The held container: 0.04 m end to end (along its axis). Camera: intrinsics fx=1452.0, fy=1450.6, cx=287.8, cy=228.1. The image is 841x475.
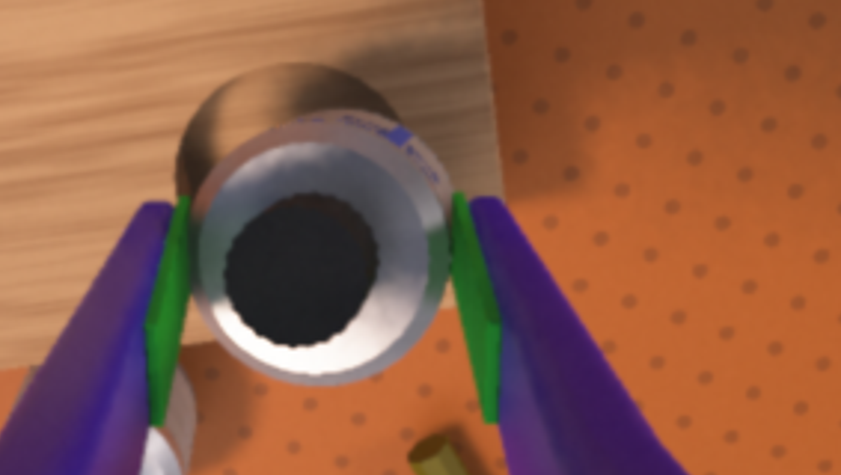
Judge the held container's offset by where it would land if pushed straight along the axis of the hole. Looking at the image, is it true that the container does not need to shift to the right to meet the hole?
Yes

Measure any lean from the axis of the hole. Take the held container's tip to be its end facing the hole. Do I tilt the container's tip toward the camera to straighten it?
Yes.

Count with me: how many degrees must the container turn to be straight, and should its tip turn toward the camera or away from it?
12 degrees, toward the camera.

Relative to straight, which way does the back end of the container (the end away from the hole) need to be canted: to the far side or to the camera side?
Far side

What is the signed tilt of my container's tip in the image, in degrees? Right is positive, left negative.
8°

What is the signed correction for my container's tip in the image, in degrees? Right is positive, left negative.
-8°

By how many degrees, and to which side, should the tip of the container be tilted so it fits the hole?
8° to the left

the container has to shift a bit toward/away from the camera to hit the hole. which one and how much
toward, 4.0 mm

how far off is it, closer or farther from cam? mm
farther, 4.0 mm

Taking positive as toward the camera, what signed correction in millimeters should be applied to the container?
+4.0 mm
